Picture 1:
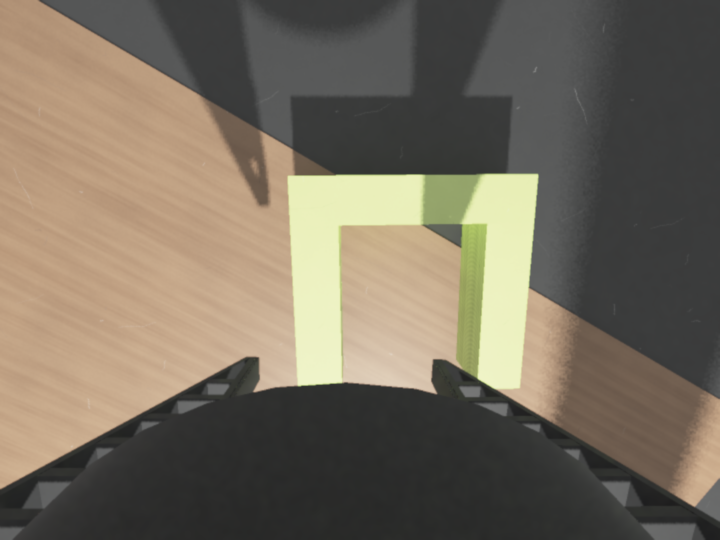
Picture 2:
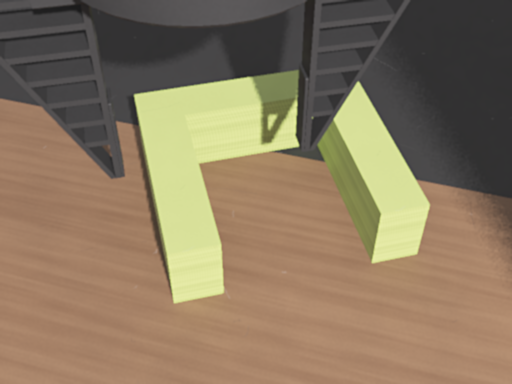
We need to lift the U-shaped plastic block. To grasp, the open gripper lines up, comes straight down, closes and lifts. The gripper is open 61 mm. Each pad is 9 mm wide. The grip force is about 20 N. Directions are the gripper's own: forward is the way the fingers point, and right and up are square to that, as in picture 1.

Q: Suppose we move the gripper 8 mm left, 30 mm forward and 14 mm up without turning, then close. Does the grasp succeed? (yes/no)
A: yes

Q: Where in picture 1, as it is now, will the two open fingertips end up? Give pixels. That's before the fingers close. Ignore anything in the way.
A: (258, 305) and (398, 307)

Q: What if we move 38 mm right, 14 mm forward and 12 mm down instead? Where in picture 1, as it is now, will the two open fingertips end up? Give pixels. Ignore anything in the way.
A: (365, 379) and (513, 381)

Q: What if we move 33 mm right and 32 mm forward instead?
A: (353, 334) and (485, 336)

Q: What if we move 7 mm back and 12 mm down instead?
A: (255, 410) and (434, 411)

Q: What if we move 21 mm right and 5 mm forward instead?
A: (320, 362) and (483, 364)
